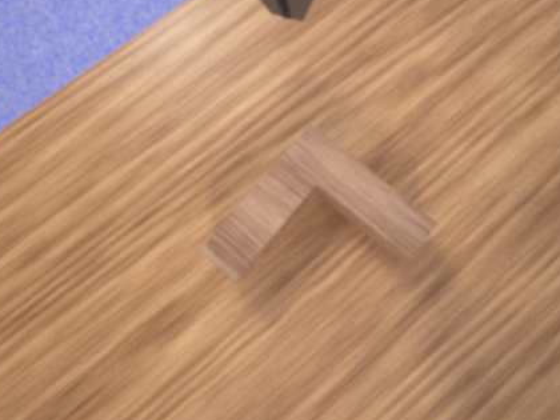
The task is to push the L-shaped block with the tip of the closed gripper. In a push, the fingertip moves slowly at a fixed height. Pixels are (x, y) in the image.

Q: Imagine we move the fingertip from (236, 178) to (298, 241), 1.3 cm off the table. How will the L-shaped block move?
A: It slides, and turns counterclockwise by about 35° (seen from above).
